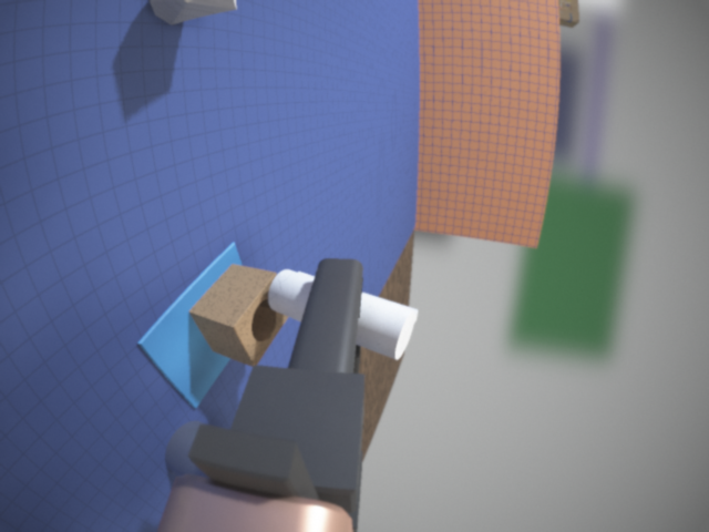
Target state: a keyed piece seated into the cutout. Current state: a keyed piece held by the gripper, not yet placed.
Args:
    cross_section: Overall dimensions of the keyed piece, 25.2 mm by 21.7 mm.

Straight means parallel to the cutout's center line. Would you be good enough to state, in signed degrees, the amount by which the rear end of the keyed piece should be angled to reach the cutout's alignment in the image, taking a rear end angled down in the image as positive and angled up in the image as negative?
-7°
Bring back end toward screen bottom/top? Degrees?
Toward screen top, 7°
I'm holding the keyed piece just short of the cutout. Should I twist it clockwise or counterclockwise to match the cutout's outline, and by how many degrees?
Counterclockwise, 6 degrees.
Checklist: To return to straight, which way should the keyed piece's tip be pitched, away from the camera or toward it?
The tip should be pitched 4° toward the camera.
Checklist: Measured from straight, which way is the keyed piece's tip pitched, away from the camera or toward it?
The tip is pitched 4° away from the camera.
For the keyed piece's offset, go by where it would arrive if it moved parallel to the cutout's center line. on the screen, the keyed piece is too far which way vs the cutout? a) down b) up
b
